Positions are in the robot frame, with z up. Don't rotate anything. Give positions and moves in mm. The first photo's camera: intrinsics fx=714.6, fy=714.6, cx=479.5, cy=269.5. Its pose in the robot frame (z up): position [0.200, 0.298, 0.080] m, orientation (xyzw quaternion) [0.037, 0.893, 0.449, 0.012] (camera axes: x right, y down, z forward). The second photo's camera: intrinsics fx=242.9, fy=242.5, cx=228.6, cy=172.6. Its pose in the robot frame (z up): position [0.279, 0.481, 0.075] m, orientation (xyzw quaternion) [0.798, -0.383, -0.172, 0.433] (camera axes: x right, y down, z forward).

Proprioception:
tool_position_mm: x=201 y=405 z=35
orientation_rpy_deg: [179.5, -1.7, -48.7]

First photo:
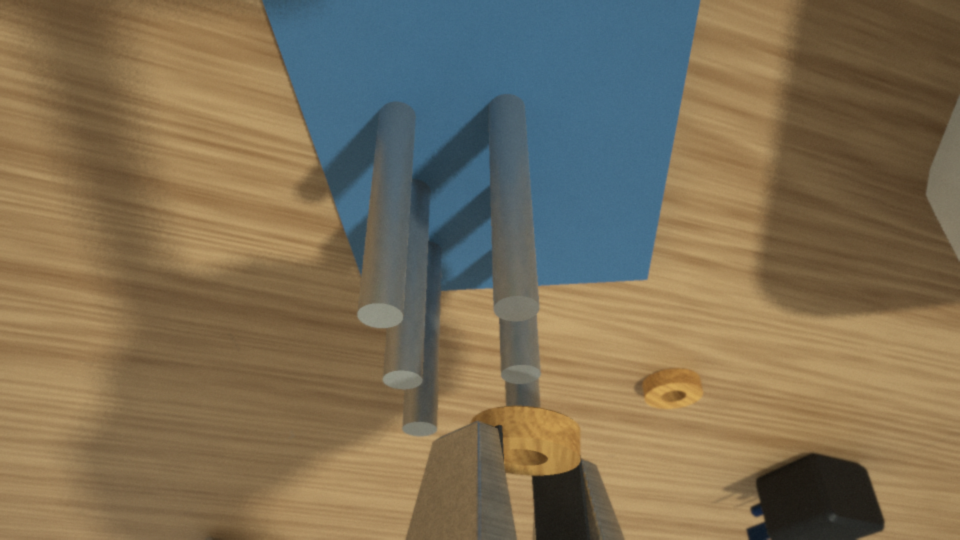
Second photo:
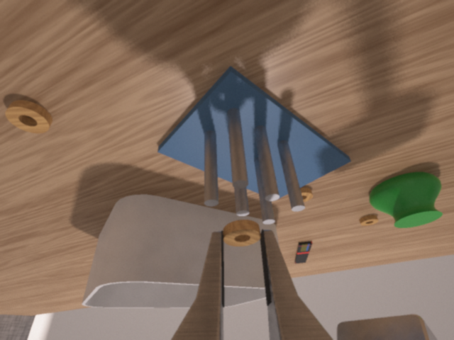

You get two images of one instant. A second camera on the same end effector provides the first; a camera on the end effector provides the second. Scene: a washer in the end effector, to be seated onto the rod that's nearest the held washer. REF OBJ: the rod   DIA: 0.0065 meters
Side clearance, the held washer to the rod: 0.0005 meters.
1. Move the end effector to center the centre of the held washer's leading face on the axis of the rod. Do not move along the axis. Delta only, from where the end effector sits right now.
x=0 y=-2 z=0

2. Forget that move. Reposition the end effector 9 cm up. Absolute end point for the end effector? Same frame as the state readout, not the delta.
x=201 y=405 z=125

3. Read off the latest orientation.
[179.5, -1.7, -48.7]
